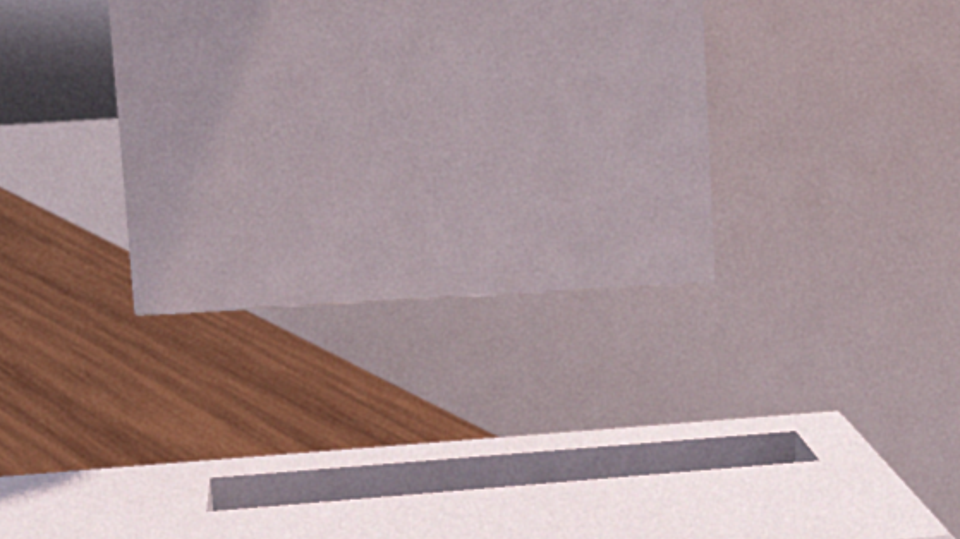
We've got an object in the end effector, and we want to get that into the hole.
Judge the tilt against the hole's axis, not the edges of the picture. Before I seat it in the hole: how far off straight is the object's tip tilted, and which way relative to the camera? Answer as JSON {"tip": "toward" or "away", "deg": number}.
{"tip": "toward", "deg": 15}
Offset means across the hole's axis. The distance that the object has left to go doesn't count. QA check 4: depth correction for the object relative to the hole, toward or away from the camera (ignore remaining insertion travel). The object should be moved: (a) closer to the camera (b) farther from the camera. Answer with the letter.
a
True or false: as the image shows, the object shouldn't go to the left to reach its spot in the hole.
True
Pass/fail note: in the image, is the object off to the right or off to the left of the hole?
Off to the left
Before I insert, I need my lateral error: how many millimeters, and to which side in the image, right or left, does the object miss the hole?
7 mm, left
